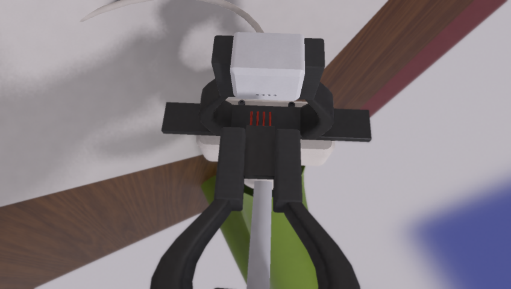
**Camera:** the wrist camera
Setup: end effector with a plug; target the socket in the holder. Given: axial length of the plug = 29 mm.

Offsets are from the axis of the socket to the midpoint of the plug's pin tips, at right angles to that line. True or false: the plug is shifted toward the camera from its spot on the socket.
True
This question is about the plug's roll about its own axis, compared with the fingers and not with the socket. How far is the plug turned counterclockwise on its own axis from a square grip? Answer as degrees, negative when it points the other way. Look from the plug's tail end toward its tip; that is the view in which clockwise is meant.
0.0
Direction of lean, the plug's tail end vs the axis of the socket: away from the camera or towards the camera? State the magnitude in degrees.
towards, 3.4°
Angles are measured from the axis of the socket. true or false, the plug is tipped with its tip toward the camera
false
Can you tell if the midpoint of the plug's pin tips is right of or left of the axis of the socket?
left
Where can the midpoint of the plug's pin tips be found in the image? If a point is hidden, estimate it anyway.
(260, 112)
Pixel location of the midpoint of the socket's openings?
(265, 95)
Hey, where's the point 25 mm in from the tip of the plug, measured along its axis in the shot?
(259, 168)
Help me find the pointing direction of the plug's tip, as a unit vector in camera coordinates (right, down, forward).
[0.03, -0.89, 0.46]
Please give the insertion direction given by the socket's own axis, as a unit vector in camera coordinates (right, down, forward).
[0.05, -0.91, 0.40]
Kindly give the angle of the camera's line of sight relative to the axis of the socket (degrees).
56.6°
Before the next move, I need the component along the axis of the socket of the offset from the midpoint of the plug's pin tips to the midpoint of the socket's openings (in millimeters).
10.2 mm
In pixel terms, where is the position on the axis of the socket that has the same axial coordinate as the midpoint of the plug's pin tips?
(264, 115)
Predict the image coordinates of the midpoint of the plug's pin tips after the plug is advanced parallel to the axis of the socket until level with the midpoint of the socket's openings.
(262, 91)
